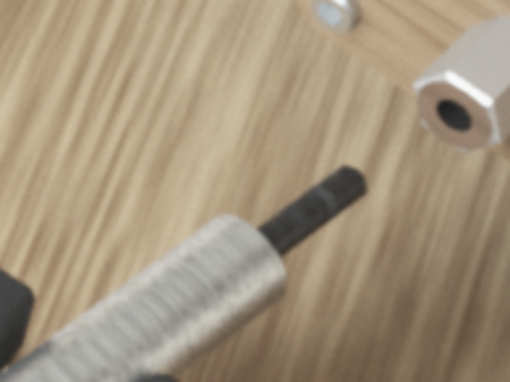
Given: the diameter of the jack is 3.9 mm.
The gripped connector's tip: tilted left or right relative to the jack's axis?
right
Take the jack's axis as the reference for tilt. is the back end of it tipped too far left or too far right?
left
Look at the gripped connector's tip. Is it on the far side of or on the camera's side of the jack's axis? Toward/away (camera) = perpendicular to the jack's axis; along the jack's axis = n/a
camera's side
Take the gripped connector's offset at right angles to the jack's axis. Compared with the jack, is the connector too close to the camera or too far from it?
Too close
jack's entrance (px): [454, 115]
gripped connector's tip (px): [356, 178]
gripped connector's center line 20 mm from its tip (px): [199, 294]
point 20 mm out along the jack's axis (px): [326, 244]
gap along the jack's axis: 14.5 mm
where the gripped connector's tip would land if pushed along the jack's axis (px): [449, 85]
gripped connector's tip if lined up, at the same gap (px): [362, 207]
